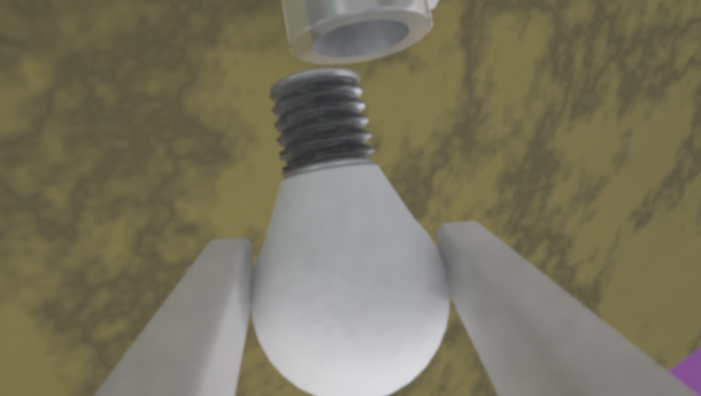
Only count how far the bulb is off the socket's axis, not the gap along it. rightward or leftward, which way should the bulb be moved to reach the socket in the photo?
rightward
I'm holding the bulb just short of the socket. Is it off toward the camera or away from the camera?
It's off toward the camera.
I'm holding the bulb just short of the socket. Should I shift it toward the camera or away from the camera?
I should shift it away from the camera.
